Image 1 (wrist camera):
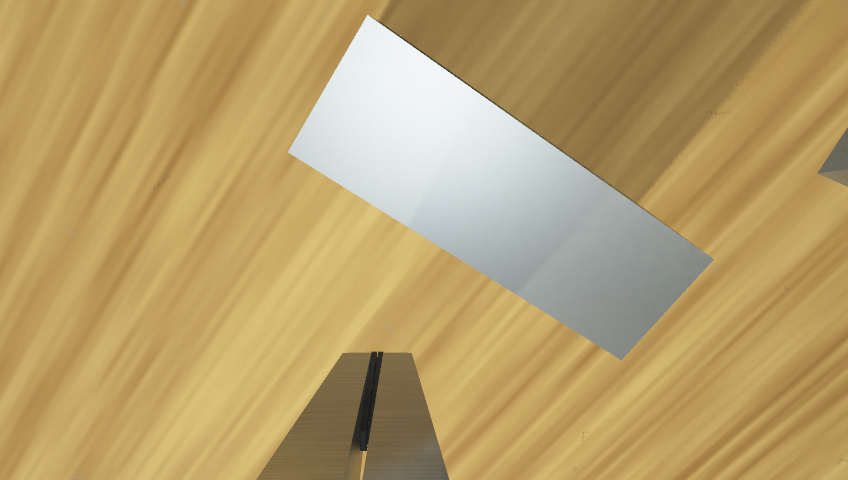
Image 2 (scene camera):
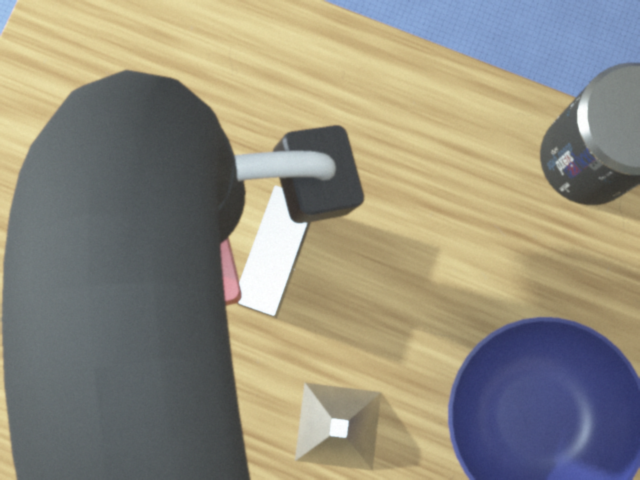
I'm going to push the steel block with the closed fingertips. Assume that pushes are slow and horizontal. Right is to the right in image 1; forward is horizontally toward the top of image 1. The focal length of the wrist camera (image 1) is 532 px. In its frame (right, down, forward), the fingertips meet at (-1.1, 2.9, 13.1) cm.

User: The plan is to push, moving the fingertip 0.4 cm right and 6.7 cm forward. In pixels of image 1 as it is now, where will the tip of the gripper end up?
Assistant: (385, 75)

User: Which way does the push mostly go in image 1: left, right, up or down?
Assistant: up

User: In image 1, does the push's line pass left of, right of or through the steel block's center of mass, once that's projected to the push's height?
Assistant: Left of it

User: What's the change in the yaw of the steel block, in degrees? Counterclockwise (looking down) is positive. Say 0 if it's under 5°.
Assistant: -32
